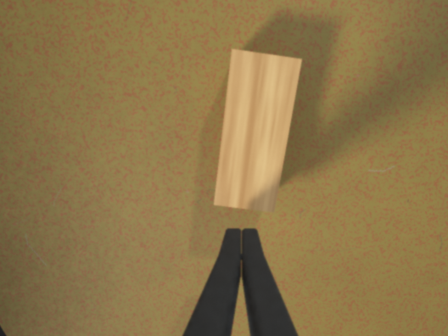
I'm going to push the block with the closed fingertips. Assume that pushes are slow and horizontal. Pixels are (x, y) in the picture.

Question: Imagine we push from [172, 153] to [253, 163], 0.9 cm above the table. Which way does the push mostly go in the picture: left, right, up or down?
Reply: right

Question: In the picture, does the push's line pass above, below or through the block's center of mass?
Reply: Below it

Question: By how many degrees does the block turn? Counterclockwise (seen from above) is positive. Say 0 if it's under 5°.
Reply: 36
